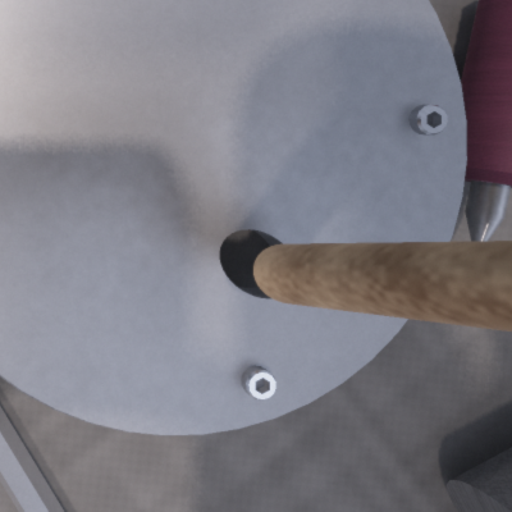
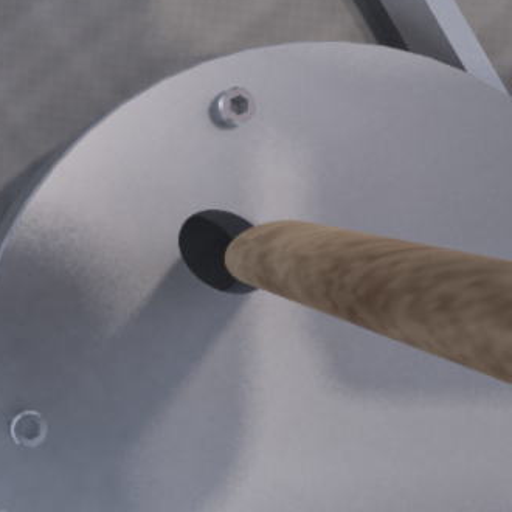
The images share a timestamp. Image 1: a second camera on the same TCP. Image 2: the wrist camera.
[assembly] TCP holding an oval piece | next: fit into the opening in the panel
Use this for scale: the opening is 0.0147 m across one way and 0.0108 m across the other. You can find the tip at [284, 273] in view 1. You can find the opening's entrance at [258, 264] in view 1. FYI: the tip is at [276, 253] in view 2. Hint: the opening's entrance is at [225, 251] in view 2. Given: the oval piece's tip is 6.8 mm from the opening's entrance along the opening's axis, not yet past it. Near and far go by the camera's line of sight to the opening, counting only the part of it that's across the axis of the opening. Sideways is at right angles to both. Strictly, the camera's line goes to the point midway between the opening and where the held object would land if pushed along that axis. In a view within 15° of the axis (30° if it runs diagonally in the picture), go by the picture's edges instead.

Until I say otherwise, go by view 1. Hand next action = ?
Tilt the oval piece's back end 18 degrees down in the image and 3 degrees toward the camera, pivoting on its tip. Roll it 33 degrees clockwise, as seen from its back end. Shift the oval piece 1 mm away from the camera. Then slide it straight in.
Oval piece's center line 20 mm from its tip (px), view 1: [440, 281]
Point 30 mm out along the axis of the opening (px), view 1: [460, 351]
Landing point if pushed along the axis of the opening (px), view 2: [231, 256]
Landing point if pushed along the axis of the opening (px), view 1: [254, 260]
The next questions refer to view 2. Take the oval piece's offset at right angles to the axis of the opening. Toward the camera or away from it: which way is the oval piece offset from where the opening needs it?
Away
